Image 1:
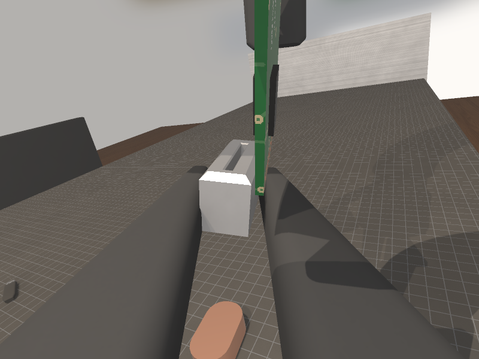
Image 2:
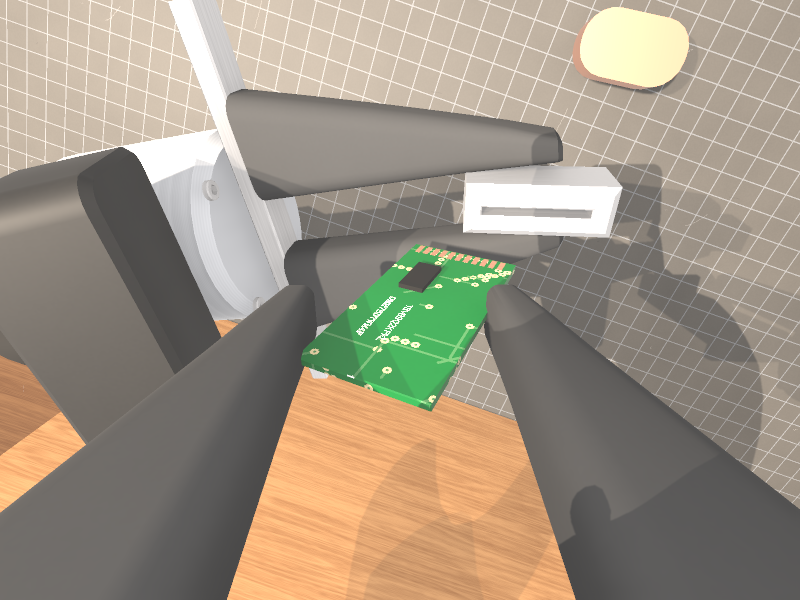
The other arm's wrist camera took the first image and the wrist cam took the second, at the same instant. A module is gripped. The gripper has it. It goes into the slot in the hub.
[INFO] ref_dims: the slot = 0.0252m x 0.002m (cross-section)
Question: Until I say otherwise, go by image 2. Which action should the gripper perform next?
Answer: Tilt the module's back end 20° right and 6° farther from the camera, pivoting on its tip. Shift the module 18.0 mm right and 4.7 mm closer to the camera. Then slide it straight in.
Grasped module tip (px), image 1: (266, 155)
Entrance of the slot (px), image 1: (237, 154)
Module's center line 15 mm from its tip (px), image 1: (268, 90)
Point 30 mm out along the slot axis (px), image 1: (242, 37)
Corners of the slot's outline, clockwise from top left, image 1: (241, 143), (247, 143), (232, 170), (224, 169)
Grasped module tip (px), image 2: (463, 256)
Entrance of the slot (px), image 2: (536, 213)
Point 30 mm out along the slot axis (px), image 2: (559, 279)
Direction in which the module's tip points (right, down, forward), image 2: [0.45, -0.49, 0.75]
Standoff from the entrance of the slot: 5.6 mm
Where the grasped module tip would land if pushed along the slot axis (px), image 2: (463, 246)
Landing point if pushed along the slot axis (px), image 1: (264, 179)
